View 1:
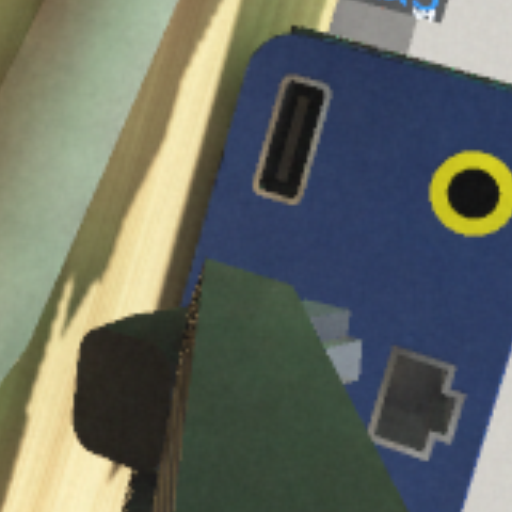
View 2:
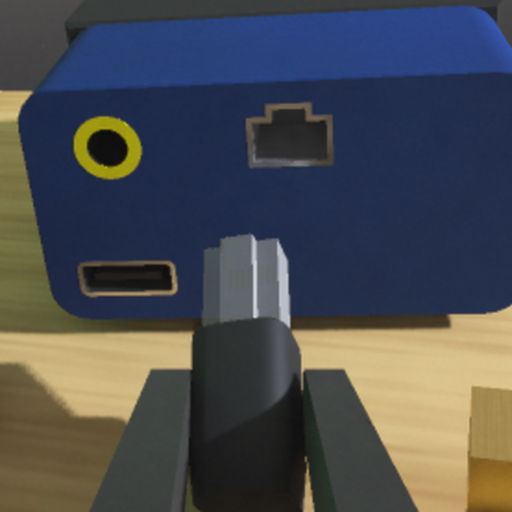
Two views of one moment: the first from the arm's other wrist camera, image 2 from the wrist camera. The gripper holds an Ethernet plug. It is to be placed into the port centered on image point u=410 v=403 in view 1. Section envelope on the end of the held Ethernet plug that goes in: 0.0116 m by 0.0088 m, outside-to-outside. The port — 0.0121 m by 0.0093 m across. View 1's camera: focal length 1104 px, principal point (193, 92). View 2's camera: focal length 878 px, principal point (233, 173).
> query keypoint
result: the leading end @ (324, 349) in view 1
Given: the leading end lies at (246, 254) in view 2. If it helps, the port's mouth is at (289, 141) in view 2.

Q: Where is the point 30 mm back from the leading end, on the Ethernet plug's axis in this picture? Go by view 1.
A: (175, 385)

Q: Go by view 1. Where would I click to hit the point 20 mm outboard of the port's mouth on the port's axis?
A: (405, 453)

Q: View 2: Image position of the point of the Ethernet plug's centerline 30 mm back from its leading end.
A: (248, 441)

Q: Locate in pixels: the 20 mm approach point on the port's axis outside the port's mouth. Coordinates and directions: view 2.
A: (286, 199)

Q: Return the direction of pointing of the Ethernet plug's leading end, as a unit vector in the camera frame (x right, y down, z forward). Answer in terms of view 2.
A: [0.00, -0.79, 0.61]

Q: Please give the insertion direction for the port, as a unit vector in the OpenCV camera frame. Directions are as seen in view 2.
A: [0.08, -0.44, 0.89]

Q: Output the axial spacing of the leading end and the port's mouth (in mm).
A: 14 mm

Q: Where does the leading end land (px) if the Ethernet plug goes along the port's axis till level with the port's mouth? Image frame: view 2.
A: (251, 212)

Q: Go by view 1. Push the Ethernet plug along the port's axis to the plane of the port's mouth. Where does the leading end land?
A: (334, 324)

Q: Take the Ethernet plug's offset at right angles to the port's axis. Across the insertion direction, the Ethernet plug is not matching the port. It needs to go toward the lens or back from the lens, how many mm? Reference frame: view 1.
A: Back from the lens, 8 mm.

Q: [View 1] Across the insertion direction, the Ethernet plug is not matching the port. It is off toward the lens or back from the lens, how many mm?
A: Toward the lens, 8 mm.

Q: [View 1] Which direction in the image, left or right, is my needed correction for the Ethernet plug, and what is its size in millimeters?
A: Right, 13 mm

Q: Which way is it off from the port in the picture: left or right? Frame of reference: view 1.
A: Left

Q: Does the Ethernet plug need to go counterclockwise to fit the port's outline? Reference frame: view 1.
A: No

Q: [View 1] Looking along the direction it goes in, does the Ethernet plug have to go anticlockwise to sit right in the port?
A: No

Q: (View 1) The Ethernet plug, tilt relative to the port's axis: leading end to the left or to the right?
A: Right

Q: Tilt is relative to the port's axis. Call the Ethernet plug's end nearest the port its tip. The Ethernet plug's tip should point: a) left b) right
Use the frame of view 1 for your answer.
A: a
